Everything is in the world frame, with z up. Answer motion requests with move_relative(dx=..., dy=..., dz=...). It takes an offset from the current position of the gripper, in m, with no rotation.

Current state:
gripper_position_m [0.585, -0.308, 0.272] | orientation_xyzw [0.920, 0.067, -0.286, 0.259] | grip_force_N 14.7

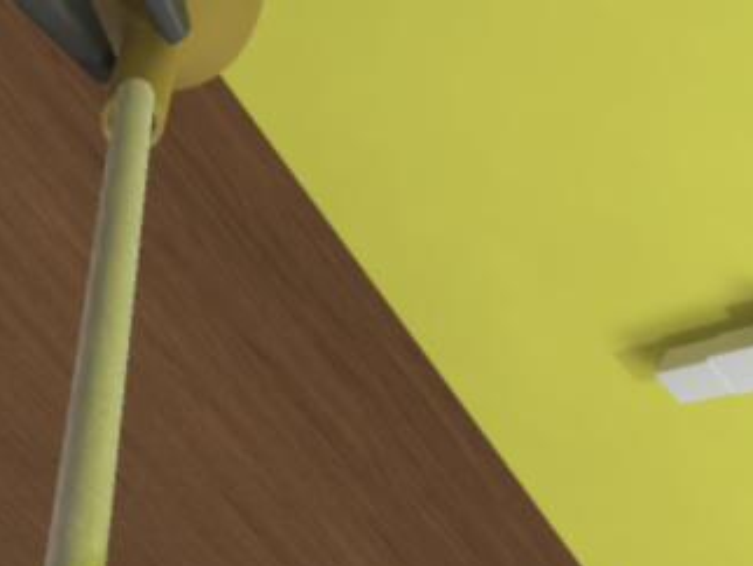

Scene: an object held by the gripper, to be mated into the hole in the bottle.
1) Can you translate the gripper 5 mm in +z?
move_relative(dx=0.000, dy=0.000, dz=0.005)
